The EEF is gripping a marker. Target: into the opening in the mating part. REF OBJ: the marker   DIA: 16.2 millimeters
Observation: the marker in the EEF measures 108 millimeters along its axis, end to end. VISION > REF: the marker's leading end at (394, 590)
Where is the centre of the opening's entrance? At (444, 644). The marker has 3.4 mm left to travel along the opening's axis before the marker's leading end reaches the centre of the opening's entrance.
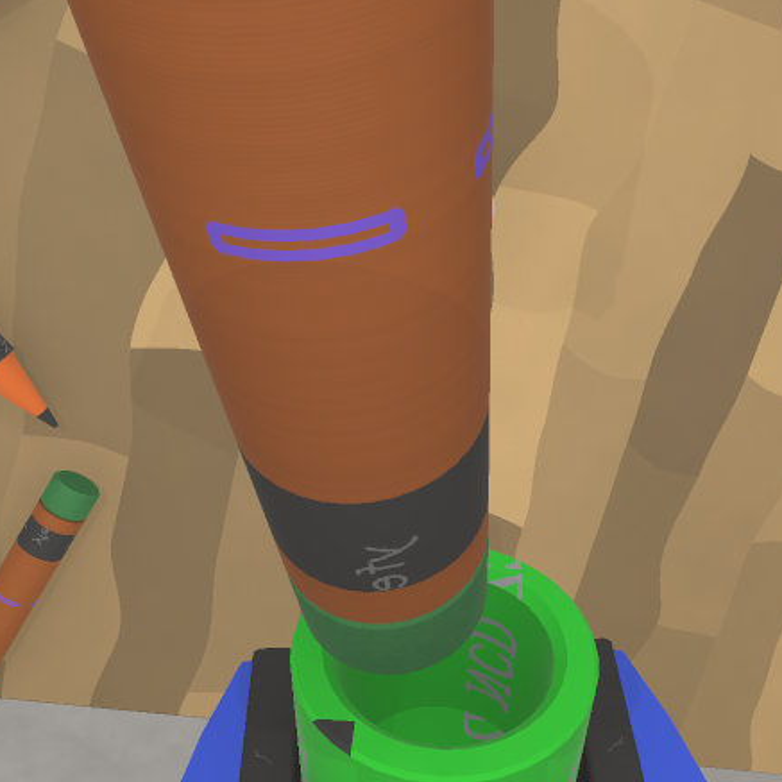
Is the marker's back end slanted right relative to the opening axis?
No

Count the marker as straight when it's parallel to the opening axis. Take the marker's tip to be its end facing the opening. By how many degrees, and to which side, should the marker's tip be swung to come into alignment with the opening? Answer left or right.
4 degrees, left

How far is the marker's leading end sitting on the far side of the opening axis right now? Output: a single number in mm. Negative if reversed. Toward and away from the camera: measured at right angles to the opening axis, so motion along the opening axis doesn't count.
3.0

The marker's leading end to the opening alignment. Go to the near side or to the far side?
Near side

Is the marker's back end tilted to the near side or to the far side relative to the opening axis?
Near side

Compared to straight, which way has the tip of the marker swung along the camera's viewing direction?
Away from the camera

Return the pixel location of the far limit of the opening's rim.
(445, 566)

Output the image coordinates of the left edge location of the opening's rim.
(334, 640)

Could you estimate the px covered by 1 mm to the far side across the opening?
8.9

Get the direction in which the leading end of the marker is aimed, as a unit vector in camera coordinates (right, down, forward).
[0.05, 0.58, 0.82]

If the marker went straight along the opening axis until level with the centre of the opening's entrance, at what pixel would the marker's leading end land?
(394, 616)
